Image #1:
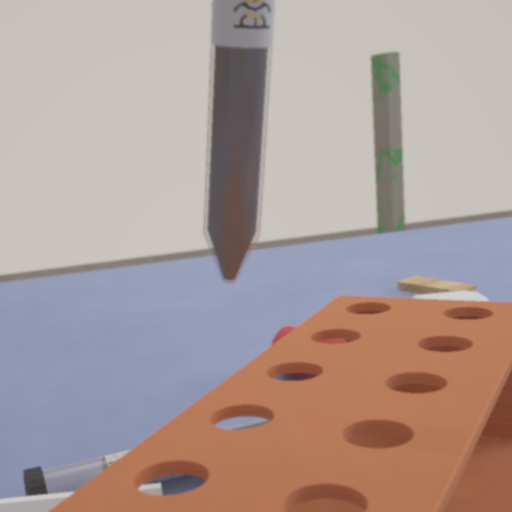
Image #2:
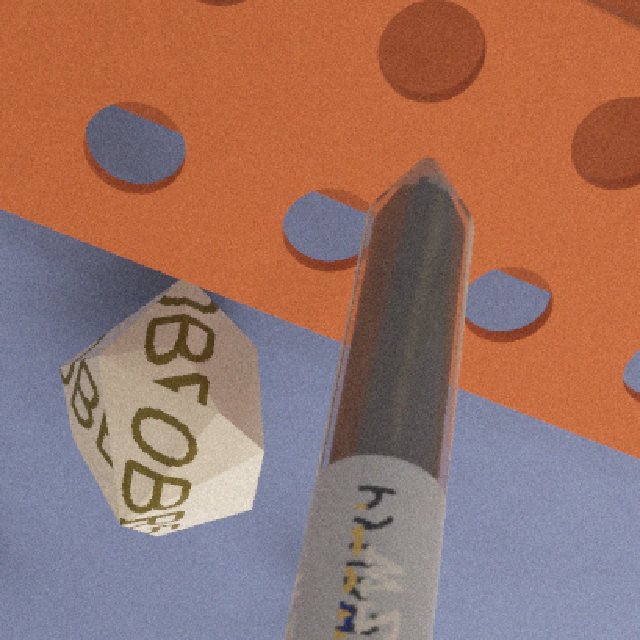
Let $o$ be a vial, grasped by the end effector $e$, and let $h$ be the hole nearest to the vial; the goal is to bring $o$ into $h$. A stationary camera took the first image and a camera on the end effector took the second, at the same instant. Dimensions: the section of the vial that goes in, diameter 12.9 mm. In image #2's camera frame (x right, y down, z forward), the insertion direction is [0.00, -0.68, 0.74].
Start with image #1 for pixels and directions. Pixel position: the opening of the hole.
x=242, y=416
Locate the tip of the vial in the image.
x=229, y=281
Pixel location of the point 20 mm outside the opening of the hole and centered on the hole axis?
x=235, y=337
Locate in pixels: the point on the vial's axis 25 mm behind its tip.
x=234, y=174
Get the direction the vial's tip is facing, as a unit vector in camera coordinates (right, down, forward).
[-0.04, 0.93, 0.36]
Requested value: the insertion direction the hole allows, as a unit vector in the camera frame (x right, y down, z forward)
[0.08, 0.97, 0.21]
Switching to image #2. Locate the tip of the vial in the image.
x=428, y=168
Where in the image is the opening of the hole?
x=431, y=52
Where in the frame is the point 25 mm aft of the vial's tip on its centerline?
x=407, y=305
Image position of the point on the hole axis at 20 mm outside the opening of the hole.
x=441, y=118
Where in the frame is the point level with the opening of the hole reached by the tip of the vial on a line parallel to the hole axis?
x=413, y=49
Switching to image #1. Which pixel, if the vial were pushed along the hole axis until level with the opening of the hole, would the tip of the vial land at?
x=240, y=421
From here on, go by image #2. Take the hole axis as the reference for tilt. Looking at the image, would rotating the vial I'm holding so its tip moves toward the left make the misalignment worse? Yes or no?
No
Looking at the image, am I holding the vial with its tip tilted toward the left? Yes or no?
No
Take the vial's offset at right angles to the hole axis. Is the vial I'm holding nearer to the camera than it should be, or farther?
It's nearer than it should be.
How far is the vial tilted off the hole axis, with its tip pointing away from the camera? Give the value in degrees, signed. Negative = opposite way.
-6
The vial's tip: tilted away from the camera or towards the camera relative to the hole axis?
towards
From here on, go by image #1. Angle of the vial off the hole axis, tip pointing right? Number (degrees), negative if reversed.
-7
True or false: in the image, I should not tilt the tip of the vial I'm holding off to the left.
True
